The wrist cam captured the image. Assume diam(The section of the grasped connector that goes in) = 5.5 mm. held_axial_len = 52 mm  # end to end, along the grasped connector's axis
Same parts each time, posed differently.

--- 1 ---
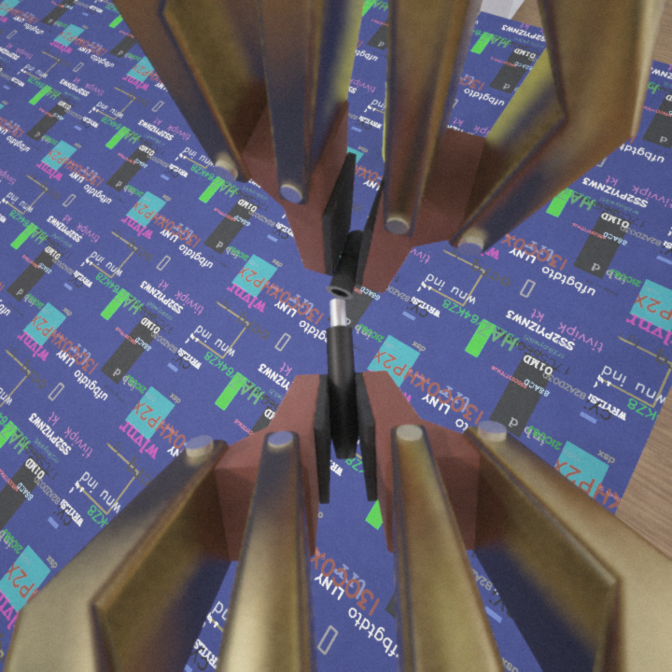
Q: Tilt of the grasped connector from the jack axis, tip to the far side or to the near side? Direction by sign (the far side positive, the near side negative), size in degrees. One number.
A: 7

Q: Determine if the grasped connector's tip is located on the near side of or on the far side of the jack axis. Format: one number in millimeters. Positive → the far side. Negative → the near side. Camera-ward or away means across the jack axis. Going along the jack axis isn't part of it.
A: -0.2

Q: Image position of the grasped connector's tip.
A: [337, 299]

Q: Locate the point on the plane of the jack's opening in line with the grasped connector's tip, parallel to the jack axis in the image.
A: [339, 292]

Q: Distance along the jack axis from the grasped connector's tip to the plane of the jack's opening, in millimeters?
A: 2.7 mm

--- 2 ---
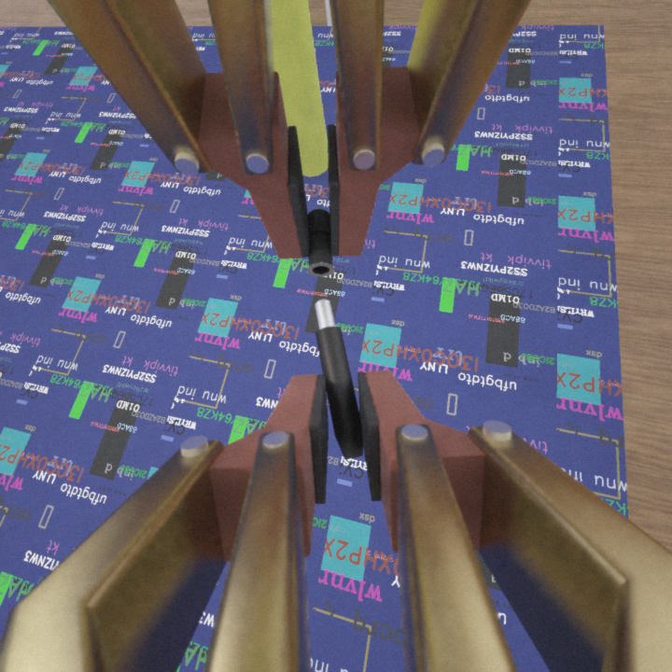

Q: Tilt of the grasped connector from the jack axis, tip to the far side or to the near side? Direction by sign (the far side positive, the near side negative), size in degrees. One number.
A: 0

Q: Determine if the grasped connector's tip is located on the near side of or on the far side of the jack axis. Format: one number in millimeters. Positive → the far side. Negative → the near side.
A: 0.1

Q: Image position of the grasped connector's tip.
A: [322, 301]

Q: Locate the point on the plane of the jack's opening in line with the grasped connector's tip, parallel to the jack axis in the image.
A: [320, 270]

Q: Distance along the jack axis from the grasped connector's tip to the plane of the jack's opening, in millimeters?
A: 12.0 mm

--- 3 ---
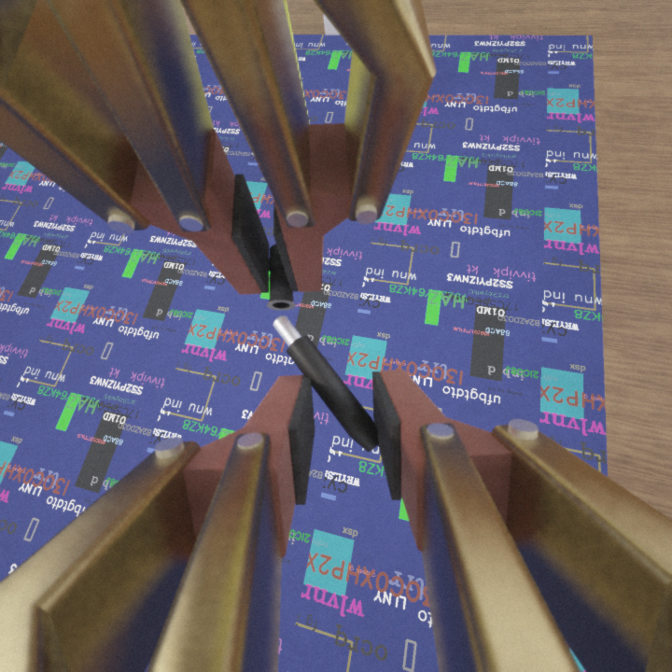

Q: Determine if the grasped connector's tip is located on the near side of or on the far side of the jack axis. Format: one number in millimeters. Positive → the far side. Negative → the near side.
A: -3.9

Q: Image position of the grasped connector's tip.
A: [278, 319]

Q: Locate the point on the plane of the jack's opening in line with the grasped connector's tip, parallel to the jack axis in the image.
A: [278, 301]

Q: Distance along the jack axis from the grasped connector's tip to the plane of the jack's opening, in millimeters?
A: 6.7 mm

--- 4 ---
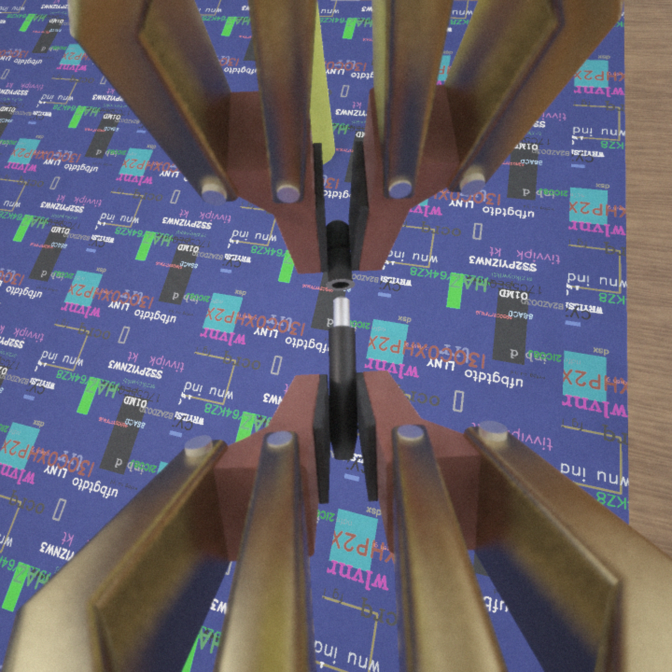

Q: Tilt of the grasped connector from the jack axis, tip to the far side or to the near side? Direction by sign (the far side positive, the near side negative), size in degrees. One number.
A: 0

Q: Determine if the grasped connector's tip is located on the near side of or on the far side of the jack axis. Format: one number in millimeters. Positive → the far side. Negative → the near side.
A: -1.3

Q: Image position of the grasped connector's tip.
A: [341, 298]

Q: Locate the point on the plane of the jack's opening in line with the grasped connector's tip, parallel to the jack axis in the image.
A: [340, 283]

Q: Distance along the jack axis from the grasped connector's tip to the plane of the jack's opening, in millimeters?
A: 5.4 mm

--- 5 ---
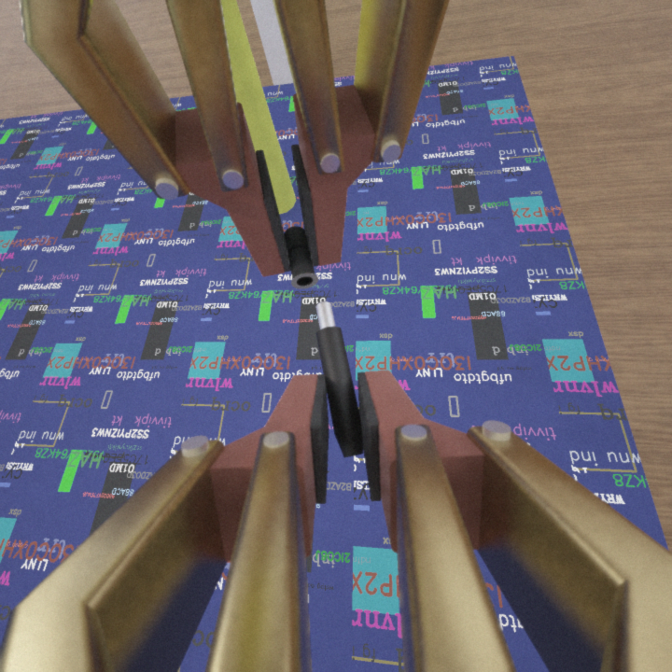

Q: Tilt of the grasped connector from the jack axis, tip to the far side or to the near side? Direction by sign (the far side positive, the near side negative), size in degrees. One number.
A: -1

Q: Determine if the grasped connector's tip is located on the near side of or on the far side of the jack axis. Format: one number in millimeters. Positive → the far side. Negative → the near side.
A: -0.1

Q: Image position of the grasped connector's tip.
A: [323, 303]

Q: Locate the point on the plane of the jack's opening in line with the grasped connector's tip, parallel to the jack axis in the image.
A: [317, 278]

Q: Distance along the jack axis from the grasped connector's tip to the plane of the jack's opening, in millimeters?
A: 10.9 mm
